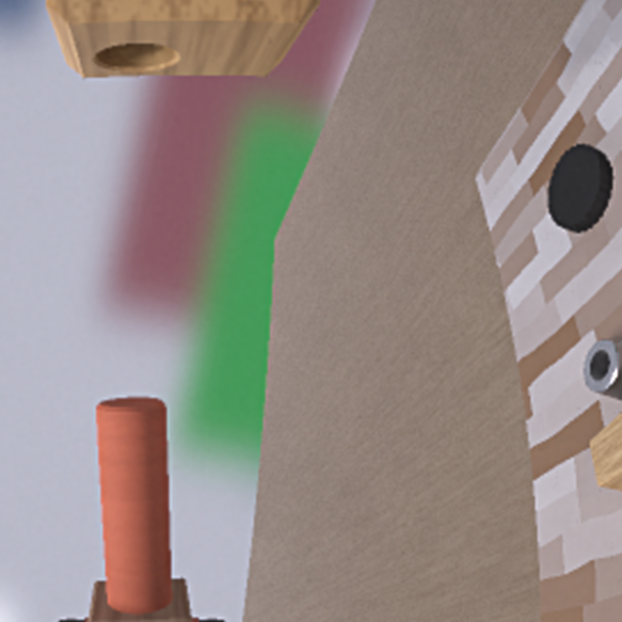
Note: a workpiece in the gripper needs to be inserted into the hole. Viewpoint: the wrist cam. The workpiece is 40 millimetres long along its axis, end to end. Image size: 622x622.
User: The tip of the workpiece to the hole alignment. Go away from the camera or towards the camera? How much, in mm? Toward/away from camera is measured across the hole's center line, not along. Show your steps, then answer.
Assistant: Tip at [130, 401], hole at [136, 58]
Gap along the axis ≈ 41.6 mm
Pushed straight in, it lands at [119, 53]
Its miss has a component of 5.8 px towards the camera
Scale that way ≈ 2.78 px/mm
Offset = 5.8 / 2.78 = 2.1 mm
Final answer: away, 2.1 mm
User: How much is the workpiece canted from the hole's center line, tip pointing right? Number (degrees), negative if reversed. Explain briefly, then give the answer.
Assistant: Tip at [130, 401]
20 mm back along its center line: [137, 559]
If it were straight, that would be at [136, 557]
The difference has a component of 1.4 px right
At about 7.97 px/mm, that's 1.4 / 7.97 = 0.2 mm
Its tail end leans asin(0.2 / 20) = 1° that way, so its tip points left
Final answer: -1
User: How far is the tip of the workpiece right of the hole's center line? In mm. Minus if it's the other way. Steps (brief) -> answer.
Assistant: Tip at [130, 401], hole at [136, 58]
Gap along the axis ≈ 41.6 mm
Pushed straight in, it lands at [119, 53]
Its miss has a component of 16.6 px left
Scale that way ≈ 8.41 px/mm
Offset = 16.6 / 8.41 = 2.0 mm
Final answer: -2.0
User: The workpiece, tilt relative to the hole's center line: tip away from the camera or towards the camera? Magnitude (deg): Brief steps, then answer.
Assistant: Tip at [130, 401]
20 mm back along its center line: [137, 559]
If it were straight, that would be at [136, 557]
The difference has a component of 2.4 px towards the camera
At about 3.36 px/mm, that's 2.4 / 3.36 = 0.7 mm
Its tail end leans asin(0.7 / 20) = 2° that way, so its tip points away from the camera
Final answer: away, 2°
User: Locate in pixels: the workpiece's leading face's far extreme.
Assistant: [131, 397]
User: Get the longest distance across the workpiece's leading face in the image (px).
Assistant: 62 px
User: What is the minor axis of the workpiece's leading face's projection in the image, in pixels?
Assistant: 10 px
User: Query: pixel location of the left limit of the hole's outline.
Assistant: [96, 59]
